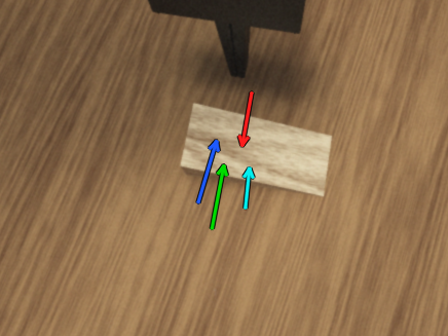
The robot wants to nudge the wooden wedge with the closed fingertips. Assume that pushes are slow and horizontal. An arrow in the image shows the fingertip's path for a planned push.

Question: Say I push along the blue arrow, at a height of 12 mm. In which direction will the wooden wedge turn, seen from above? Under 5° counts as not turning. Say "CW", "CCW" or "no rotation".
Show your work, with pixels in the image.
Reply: The push goes from (198, 202) to (216, 141).
In the image, it goes mostly up.
The center of mass is at (240, 149).
The push's line passes left of the center of mass.
Pushing up, left of the center of mass, turns it clockwise.
Answer: CW
